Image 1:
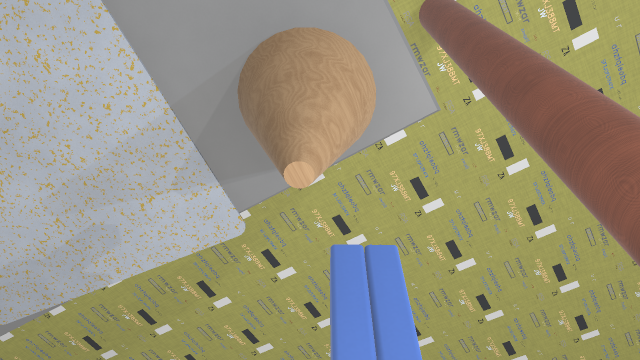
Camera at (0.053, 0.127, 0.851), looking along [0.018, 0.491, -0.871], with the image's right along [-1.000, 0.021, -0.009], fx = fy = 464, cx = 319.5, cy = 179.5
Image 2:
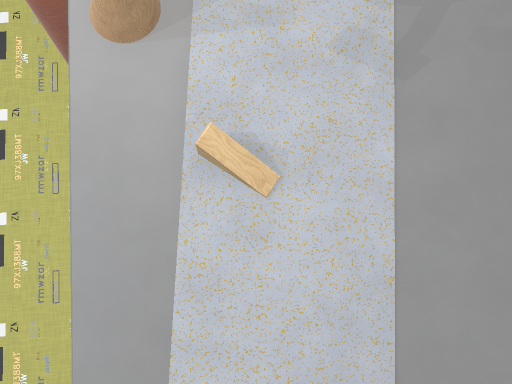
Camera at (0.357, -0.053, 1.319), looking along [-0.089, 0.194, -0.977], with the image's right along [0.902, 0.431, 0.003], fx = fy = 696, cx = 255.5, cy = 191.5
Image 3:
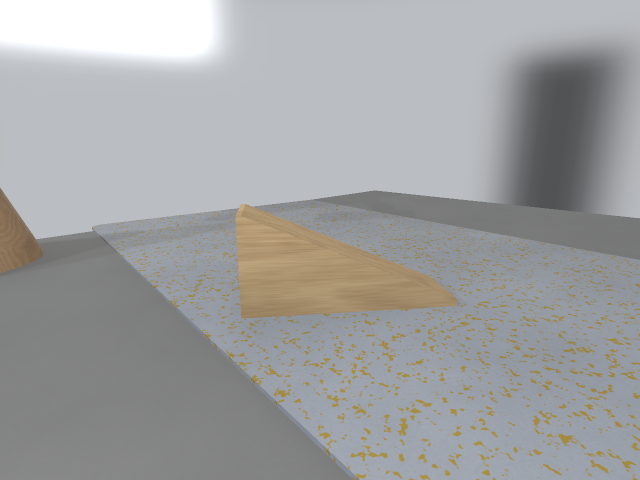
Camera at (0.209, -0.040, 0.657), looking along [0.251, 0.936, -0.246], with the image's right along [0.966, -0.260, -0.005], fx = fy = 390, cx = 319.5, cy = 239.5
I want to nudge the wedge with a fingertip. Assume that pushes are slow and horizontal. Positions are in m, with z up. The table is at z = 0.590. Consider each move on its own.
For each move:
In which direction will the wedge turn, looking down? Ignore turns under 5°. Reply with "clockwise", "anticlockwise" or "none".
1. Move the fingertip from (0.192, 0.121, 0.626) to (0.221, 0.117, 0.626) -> none
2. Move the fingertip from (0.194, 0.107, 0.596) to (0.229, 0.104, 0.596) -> anticlockwise
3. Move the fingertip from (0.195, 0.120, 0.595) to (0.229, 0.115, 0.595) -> none
